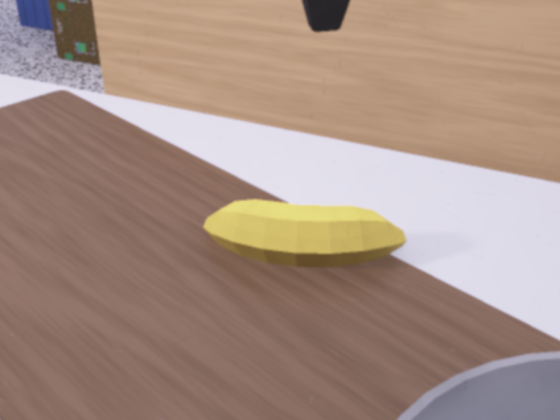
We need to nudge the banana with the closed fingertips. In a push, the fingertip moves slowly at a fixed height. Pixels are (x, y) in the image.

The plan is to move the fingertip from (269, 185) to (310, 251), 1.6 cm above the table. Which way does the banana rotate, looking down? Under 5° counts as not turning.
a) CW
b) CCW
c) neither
b
